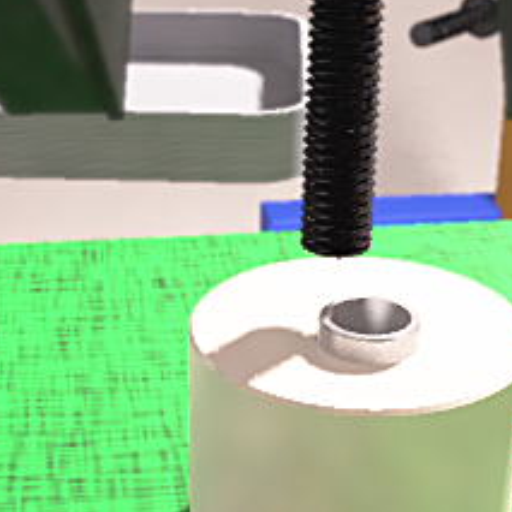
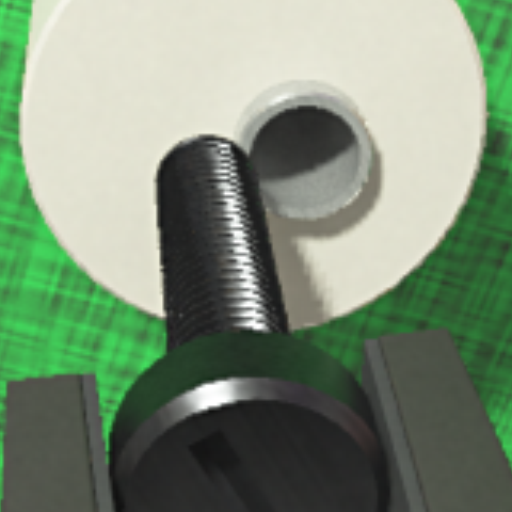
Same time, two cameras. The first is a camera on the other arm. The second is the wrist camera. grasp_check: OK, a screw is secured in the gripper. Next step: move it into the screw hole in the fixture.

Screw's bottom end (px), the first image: [335, 245]
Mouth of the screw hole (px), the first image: [370, 316]
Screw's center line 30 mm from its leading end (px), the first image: [343, 66]
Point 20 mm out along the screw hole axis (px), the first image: [377, 197]
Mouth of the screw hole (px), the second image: [304, 157]
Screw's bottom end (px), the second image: [205, 180]
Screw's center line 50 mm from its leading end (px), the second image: [237, 407]
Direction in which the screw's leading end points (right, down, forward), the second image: [0.00, -0.45, 0.89]
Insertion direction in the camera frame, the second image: [0.00, -0.45, 0.89]
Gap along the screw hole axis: 0.0073 m
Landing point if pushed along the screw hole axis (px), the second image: [202, 155]
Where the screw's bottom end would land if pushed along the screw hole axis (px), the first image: [333, 286]
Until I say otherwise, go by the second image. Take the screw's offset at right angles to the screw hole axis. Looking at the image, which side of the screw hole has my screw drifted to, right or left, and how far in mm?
Left, 11.8 mm
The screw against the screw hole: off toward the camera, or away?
toward the camera
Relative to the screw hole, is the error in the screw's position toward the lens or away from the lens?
Toward the lens
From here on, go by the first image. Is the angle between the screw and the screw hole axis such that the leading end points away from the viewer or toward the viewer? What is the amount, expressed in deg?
0°
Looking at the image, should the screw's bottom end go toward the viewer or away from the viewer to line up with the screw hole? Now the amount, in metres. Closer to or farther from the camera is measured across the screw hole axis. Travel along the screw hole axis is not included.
Toward, 0.0105 m
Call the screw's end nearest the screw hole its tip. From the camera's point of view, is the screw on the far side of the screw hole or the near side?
The far side
